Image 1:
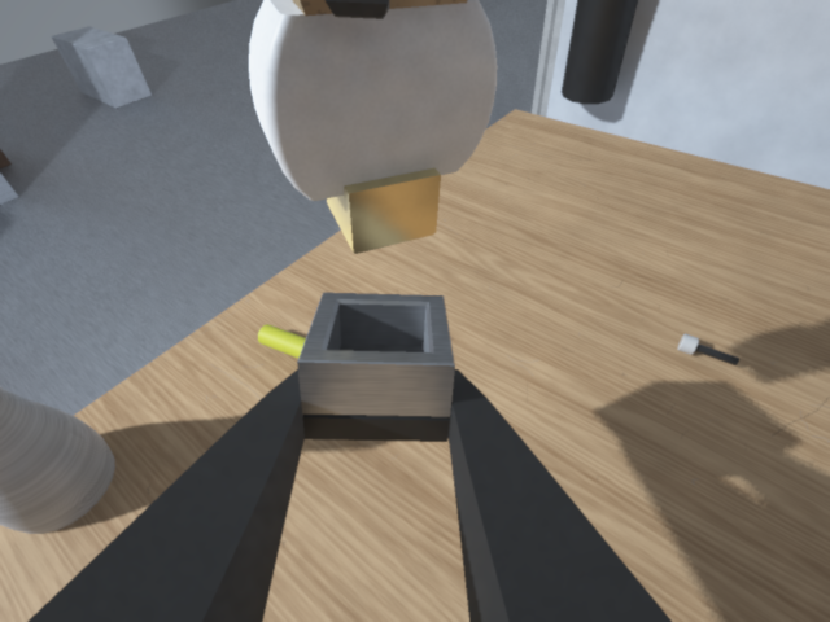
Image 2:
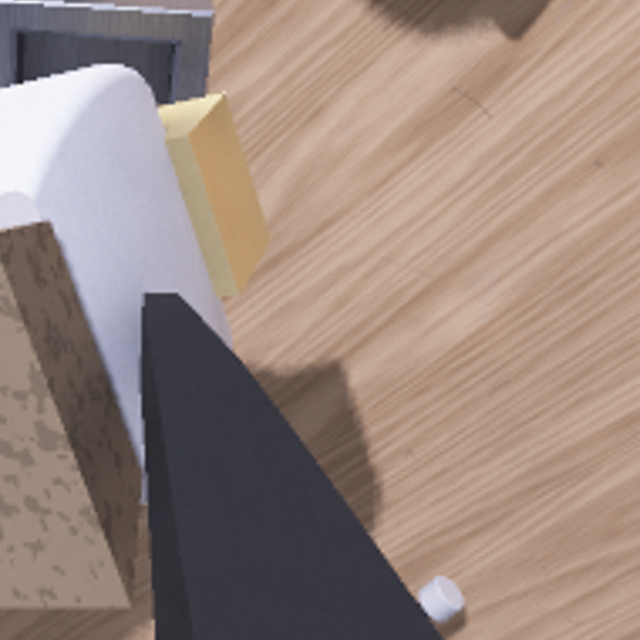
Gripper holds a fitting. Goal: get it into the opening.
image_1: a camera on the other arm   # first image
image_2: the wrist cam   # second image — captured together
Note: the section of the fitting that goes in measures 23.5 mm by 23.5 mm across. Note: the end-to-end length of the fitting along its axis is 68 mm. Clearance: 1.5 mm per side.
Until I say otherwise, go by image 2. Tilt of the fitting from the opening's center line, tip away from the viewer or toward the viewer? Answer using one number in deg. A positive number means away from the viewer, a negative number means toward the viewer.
1

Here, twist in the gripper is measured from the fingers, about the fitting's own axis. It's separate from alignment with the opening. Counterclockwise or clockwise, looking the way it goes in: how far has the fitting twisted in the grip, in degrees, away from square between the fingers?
counterclockwise, 23 degrees

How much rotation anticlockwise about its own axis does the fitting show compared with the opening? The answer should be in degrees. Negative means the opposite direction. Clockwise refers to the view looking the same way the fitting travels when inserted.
23

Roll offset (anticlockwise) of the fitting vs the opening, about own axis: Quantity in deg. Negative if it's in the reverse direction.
23

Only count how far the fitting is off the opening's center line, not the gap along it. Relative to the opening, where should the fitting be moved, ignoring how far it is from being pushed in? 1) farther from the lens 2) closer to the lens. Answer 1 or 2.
1

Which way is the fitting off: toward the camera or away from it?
Toward the camera, 0.6 mm.

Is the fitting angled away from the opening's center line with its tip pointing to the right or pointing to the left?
Right

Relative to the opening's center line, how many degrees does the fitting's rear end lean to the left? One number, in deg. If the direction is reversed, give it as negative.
19
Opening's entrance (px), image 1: (380, 323)
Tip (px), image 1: (380, 220)
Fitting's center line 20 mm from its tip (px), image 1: (378, 154)
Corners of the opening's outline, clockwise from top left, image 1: (339, 300), (426, 303), (430, 350), (325, 347)
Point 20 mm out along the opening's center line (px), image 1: (380, 256)
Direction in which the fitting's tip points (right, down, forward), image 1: [-0.04, 0.68, 0.74]
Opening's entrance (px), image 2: (91, 113)
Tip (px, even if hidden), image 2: (177, 178)
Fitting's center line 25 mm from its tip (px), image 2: (119, 250)
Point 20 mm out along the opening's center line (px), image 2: (84, 162)
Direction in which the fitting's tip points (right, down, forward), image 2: [0.37, -0.35, 0.86]
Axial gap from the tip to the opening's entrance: 25.1 mm
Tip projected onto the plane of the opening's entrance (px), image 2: (175, 113)
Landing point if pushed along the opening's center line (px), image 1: (379, 300)
